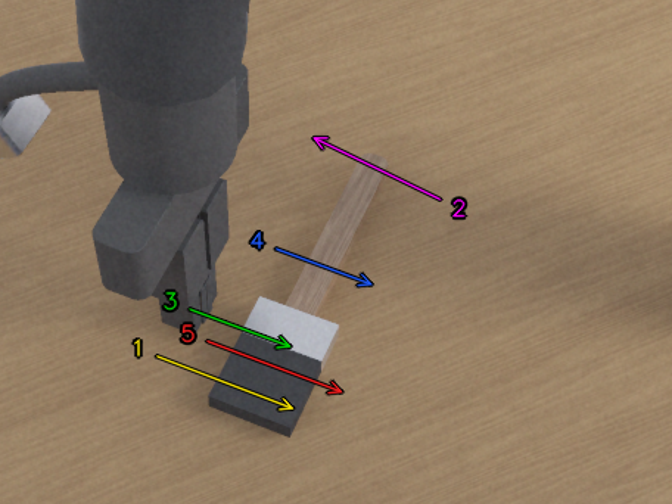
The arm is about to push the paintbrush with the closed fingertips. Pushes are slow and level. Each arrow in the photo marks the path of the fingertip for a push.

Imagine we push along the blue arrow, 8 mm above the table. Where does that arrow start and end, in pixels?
From [276, 248] to [370, 284]

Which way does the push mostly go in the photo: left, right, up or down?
right

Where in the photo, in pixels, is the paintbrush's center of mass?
[302, 310]

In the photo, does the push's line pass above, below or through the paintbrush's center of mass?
Above it

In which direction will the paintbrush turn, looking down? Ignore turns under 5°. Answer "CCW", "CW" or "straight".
CW
